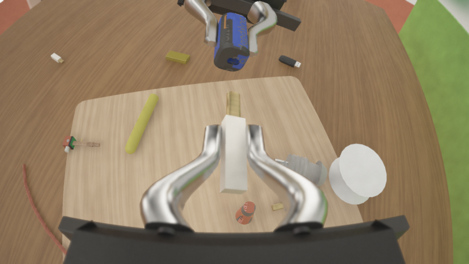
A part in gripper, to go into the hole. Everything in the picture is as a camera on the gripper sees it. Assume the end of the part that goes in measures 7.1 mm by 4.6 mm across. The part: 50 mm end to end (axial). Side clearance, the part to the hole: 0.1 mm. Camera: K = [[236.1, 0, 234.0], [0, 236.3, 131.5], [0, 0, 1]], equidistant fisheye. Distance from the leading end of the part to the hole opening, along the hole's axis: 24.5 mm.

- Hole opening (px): (233, 61)
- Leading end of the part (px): (233, 94)
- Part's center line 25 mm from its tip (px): (233, 137)
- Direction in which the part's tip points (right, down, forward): [0.00, -0.87, 0.49]
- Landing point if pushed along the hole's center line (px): (233, 61)
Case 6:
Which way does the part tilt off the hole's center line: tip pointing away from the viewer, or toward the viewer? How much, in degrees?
0°
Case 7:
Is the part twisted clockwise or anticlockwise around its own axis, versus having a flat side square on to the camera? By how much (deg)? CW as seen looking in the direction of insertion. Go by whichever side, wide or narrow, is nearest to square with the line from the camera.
20° clockwise
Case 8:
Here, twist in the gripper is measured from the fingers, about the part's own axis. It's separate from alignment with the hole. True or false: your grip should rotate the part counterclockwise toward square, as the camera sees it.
True
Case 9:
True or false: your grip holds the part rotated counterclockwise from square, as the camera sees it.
False
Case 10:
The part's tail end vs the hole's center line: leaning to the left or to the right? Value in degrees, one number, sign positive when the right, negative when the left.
0
